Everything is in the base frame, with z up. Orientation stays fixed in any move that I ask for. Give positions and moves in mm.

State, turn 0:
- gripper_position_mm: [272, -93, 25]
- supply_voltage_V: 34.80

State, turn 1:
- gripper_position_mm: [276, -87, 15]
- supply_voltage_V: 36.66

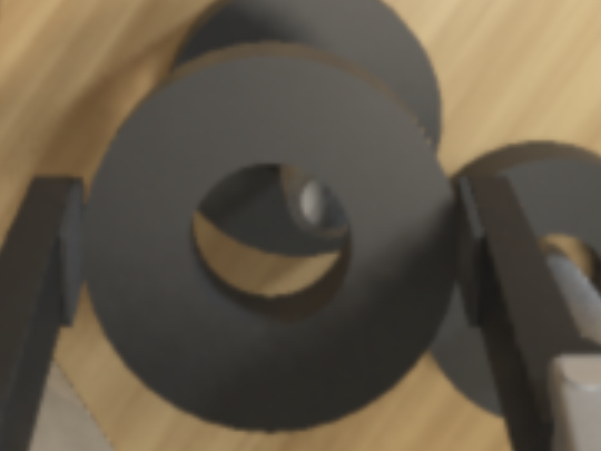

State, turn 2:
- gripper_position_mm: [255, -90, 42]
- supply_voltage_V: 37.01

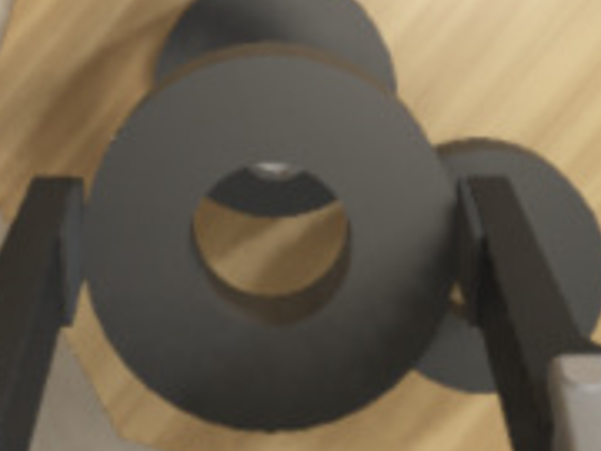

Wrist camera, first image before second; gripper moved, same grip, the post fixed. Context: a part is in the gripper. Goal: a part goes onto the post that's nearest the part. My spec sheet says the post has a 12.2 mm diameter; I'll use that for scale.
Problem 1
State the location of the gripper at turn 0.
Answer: [272, -93, 25]
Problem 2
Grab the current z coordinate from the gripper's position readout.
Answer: 42 mm
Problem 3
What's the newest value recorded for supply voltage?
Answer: 37.01 V
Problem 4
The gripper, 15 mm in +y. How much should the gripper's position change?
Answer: [0, 15, 0]
